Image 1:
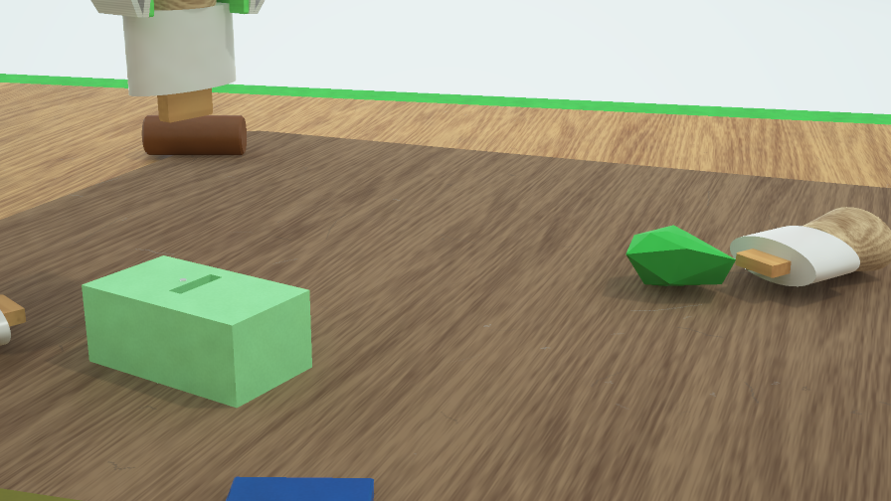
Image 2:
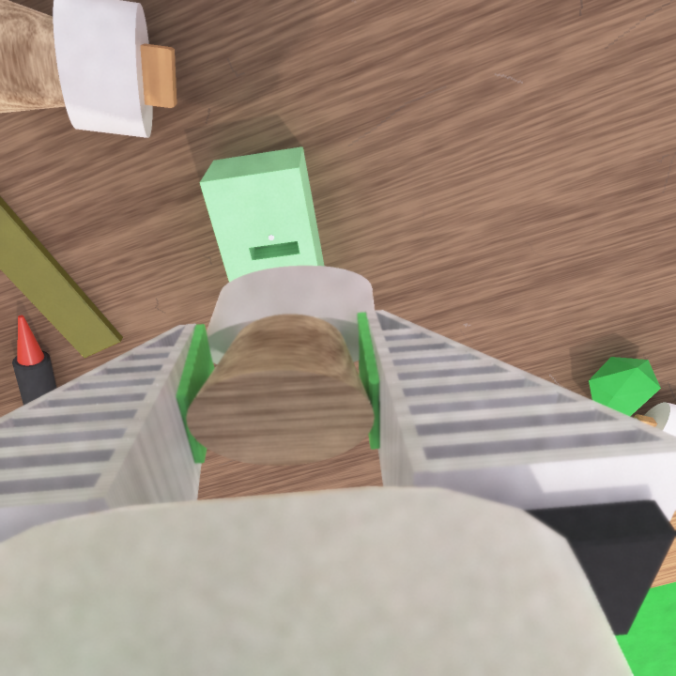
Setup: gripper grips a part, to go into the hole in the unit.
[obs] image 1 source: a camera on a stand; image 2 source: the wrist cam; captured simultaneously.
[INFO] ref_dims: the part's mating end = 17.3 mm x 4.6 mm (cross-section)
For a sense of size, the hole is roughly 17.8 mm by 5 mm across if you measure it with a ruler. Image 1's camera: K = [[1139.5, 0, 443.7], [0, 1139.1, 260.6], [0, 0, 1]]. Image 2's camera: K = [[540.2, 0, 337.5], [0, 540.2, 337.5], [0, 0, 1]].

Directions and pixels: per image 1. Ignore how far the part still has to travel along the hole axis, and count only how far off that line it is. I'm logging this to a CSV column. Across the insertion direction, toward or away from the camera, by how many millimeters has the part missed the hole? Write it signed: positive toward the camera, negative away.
-19.0
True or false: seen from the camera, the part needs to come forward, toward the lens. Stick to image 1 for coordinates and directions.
True
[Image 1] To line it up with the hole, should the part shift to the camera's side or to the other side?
the camera's side
